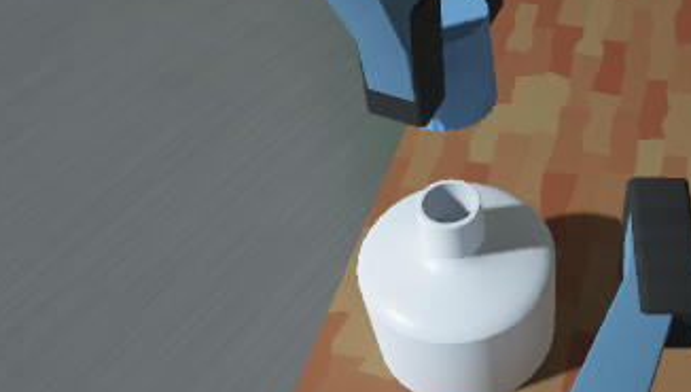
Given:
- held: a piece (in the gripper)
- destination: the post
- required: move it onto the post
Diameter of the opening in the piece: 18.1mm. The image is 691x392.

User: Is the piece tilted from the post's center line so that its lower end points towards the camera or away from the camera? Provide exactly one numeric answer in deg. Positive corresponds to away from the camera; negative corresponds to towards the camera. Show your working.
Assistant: If it were straight, the piece would be seen about 49° from end-on
It's seen about 49° from end-on
Its rear end leans 49 - 49 = 0°
=> 0
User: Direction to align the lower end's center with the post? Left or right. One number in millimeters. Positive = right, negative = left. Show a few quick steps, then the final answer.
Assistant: Lower end at [449, 98], post at [448, 202]
Gap along the axis ≈ 35.8 mm
Pushed straight on, it lands at [462, 199]
Its miss has a component of 14.0 px right
Scale that way ≈ 3.79 px/mm
Offset = 14.0 / 3.79 = 3.7 mm
=> -3.7
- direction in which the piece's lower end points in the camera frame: [0.03, 0.65, 0.76]
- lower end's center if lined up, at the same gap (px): [433, 101]
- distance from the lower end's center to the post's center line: 3.7 mm
